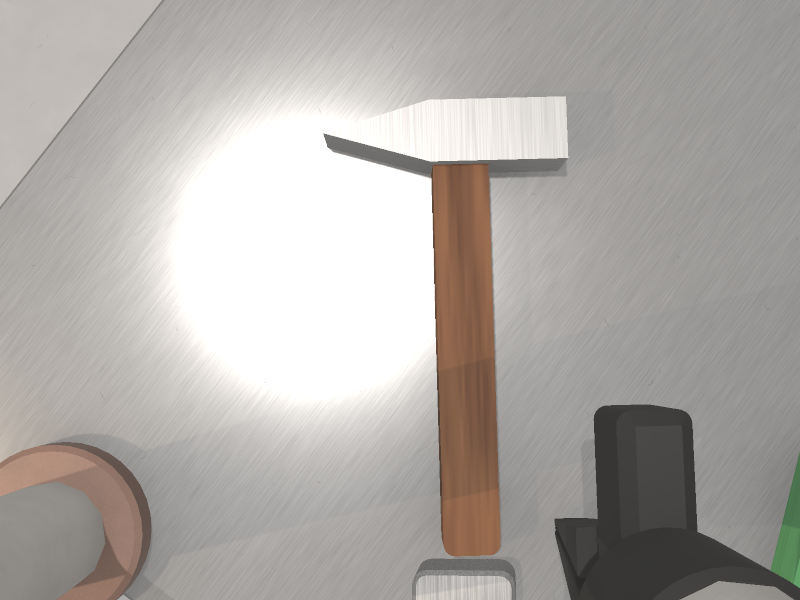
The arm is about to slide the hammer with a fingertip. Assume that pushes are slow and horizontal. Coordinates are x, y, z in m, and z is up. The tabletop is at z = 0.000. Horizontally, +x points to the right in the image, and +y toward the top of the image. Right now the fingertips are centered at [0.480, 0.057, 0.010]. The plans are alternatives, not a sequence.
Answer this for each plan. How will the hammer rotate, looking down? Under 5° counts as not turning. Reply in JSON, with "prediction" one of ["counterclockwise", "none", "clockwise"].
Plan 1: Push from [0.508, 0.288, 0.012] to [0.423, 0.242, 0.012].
{"prediction": "none"}
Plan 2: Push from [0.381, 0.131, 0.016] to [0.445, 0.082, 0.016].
{"prediction": "counterclockwise"}
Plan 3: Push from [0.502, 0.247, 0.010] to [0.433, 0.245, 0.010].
{"prediction": "none"}
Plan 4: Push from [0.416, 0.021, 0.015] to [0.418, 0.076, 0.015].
{"prediction": "none"}
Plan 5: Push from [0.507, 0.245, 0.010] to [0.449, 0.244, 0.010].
{"prediction": "none"}
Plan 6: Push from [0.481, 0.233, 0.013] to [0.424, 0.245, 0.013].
{"prediction": "none"}
